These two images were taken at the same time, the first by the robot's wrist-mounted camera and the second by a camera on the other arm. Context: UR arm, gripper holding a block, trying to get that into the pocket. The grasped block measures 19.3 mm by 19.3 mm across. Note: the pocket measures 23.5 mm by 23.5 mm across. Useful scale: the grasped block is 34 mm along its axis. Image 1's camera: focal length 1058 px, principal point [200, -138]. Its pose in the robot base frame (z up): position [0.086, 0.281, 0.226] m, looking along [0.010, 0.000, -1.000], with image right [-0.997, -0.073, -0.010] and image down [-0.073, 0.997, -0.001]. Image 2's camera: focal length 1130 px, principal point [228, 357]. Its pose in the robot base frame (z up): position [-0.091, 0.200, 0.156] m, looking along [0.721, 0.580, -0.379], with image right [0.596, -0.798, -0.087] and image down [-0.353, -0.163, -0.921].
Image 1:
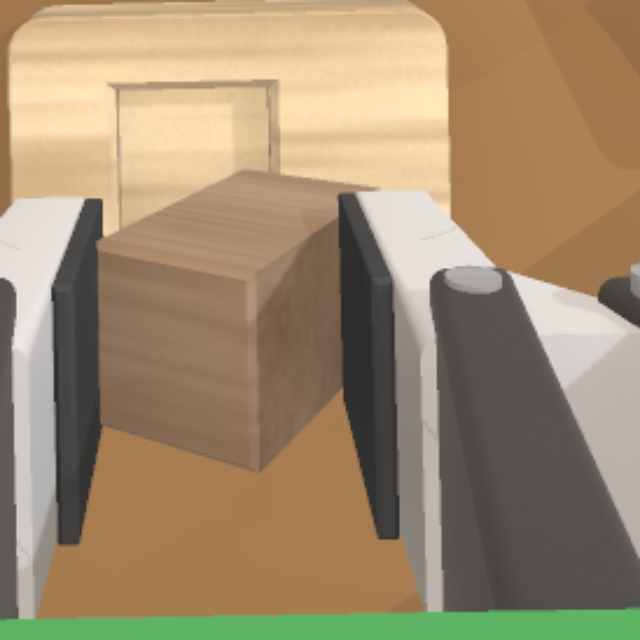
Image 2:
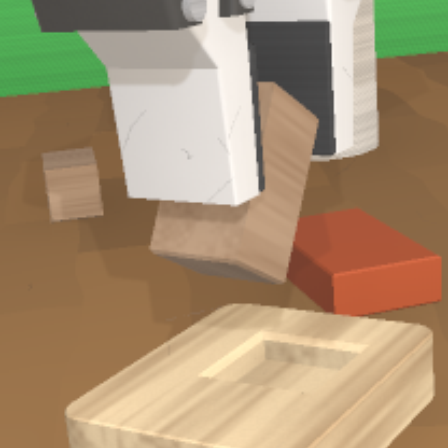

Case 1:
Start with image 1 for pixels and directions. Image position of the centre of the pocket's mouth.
[194, 167]
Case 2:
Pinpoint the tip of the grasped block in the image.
[313, 252]
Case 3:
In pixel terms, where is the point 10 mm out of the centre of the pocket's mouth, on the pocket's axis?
[192, 188]
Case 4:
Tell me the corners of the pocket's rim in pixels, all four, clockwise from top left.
[114, 92], [269, 88], [273, 243], [118, 246]
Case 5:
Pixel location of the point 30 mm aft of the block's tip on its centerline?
[191, 339]
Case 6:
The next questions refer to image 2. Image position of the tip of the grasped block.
[217, 269]
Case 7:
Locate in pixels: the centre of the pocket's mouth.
[284, 360]
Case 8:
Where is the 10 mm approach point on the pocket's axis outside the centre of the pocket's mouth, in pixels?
[281, 315]
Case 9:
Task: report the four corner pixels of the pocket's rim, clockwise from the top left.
[206, 373], [263, 333], [360, 346], [308, 390]
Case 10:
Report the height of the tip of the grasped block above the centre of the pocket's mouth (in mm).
25 mm
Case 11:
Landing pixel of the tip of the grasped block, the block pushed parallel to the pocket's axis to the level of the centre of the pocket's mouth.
[228, 386]
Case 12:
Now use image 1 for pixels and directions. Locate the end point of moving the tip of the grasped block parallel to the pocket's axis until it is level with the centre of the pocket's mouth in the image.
[298, 192]
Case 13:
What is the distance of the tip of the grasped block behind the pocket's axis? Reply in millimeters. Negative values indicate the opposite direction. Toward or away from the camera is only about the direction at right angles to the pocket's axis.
5
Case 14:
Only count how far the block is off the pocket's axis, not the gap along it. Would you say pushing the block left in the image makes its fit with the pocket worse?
No
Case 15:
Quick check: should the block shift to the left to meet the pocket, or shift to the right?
It should shift to the left.
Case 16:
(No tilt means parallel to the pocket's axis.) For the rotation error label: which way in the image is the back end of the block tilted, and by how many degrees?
Left, 30°
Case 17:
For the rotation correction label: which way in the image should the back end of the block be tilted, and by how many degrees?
Right, 30°
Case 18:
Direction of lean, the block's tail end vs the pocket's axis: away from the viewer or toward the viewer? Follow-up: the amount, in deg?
Toward, 4 degrees
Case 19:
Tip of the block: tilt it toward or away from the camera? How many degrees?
Toward, 4°
